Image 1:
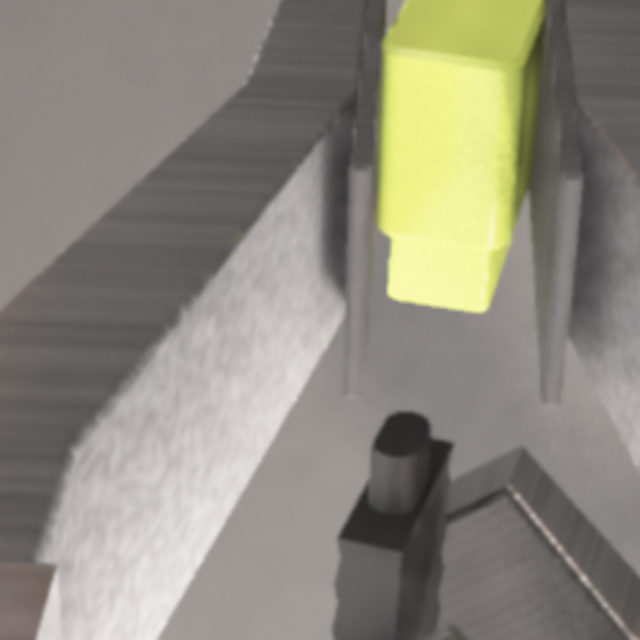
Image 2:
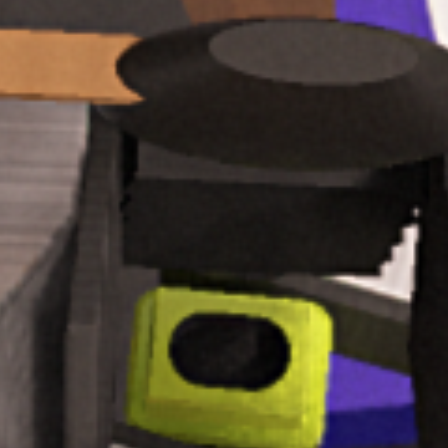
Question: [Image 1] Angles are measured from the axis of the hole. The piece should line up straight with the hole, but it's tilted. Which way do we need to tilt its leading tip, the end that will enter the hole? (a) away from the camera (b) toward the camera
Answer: b

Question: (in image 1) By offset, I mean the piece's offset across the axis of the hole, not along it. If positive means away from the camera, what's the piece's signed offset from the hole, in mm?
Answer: +0.6 mm

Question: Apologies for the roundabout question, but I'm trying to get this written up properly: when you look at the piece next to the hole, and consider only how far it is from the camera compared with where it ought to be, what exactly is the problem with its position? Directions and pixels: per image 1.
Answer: It's too far from the camera

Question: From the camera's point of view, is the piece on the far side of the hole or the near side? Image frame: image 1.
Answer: The far side

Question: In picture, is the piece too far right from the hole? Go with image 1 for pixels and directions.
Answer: No

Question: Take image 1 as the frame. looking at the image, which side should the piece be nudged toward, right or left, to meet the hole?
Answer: right
